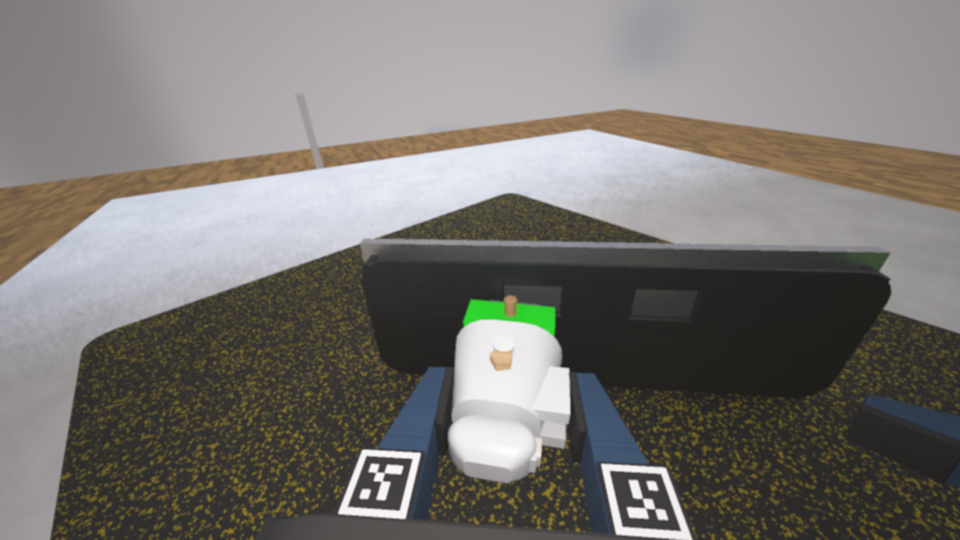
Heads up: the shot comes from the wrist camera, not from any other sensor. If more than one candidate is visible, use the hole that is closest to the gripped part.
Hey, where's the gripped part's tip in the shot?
[514, 312]

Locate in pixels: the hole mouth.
[532, 300]

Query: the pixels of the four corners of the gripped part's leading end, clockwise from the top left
[491, 299], [539, 304], [537, 325], [491, 320]

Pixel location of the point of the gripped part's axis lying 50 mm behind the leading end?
[497, 412]

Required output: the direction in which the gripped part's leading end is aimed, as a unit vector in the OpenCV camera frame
[0.18, -0.54, 0.82]

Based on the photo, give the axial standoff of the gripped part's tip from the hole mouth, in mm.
4.5 mm

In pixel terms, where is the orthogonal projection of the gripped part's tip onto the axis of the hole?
[532, 307]

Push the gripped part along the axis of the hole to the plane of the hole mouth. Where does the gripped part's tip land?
[515, 306]

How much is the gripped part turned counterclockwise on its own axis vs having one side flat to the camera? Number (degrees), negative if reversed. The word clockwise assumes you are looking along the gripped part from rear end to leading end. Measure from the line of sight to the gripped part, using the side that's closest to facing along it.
6

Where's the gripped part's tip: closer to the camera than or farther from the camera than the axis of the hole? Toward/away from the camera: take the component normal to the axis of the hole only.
Farther

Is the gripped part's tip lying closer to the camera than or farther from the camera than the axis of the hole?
Farther

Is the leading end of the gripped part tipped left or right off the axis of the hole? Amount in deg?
Right, 4 degrees
